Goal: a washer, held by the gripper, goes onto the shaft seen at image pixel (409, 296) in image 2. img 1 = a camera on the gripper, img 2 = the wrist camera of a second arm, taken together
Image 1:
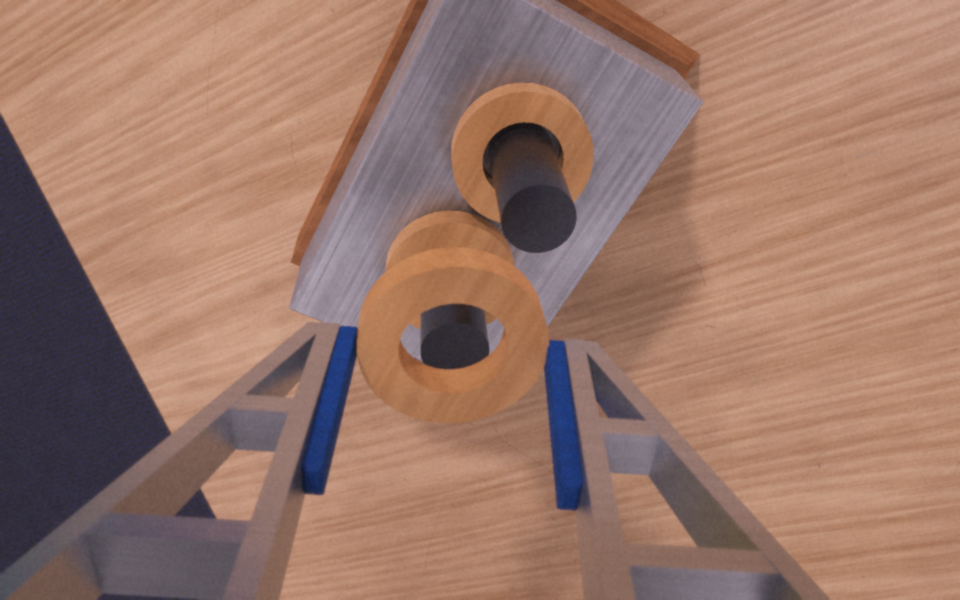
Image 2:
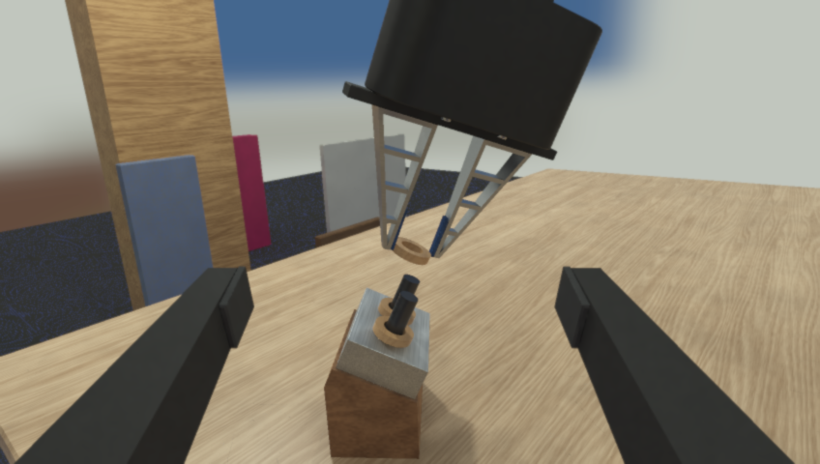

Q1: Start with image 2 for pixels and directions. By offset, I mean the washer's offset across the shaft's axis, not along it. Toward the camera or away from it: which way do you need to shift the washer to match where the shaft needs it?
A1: Toward
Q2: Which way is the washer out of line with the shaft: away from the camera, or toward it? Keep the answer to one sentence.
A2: It is out of line away from the camera.
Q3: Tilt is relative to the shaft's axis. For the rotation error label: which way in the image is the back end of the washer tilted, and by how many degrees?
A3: Right, 2°
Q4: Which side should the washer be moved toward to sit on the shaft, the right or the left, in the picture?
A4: right
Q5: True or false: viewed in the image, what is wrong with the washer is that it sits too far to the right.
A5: False
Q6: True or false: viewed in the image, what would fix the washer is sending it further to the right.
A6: True
